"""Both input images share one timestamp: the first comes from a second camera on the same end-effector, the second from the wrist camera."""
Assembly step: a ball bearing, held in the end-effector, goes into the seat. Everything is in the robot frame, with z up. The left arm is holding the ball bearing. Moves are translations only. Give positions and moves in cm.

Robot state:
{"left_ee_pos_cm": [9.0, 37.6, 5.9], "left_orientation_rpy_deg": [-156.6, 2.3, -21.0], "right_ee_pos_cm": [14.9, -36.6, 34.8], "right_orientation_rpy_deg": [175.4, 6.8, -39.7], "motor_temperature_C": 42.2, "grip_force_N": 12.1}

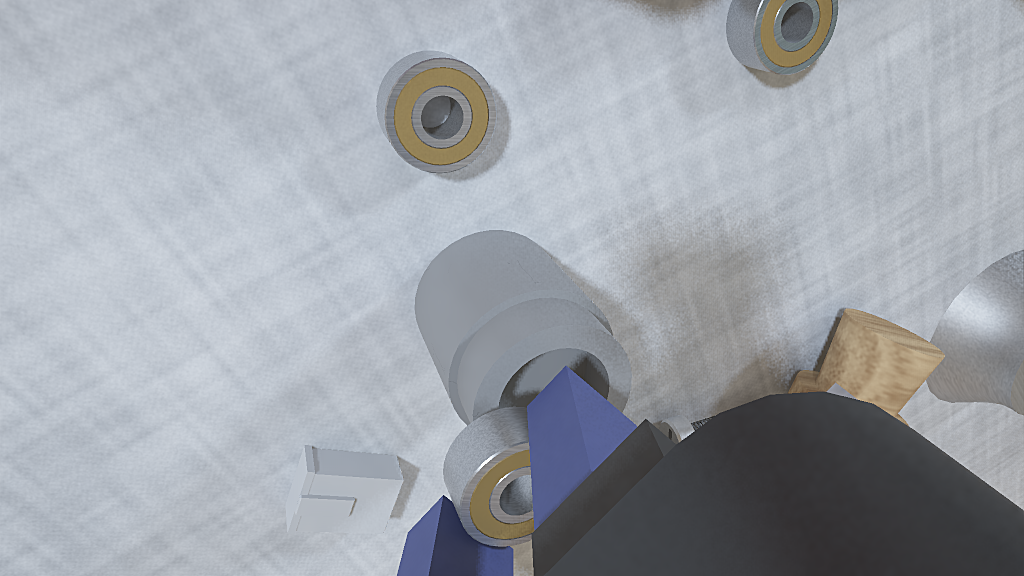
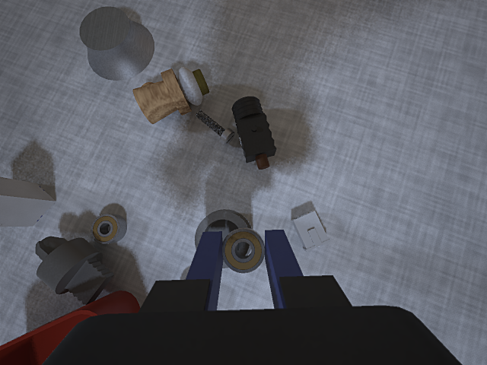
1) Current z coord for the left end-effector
5.9
